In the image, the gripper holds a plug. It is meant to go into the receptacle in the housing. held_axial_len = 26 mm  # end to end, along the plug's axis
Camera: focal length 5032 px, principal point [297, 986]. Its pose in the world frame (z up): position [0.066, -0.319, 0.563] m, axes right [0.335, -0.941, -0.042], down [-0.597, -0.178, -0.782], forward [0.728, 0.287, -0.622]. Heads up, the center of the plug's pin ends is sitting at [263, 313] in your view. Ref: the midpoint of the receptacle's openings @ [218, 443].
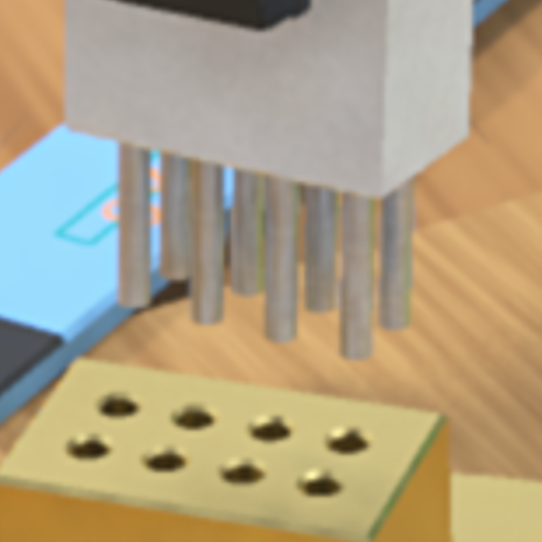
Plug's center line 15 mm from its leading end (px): [267, 79]
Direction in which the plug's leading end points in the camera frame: [-0.02, 0.86, 0.52]
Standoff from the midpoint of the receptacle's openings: 8.6 mm
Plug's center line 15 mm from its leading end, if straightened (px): [252, 93]
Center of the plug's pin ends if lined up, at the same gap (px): [211, 323]
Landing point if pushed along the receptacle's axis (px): [270, 433]
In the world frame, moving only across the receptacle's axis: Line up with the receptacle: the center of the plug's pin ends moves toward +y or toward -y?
+y
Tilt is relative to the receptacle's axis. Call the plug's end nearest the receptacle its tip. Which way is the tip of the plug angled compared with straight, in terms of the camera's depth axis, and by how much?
Toward the camera, 7°
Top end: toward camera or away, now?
away
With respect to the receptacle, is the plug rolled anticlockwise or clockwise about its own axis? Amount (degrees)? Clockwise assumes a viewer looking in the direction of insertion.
Clockwise, 8°
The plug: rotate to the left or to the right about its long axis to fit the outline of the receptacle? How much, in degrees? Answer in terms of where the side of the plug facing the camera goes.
Right, 8°
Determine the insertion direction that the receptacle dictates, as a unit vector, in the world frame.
[0.00, 0.00, -1.00]
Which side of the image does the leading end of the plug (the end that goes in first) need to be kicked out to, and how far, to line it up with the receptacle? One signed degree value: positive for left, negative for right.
-4°
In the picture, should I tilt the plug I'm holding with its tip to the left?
No
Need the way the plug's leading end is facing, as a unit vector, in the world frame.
[-0.14, 0.01, -0.99]
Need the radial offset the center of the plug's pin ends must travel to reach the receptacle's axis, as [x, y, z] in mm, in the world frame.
[-2.0, 2.7, 0.0]
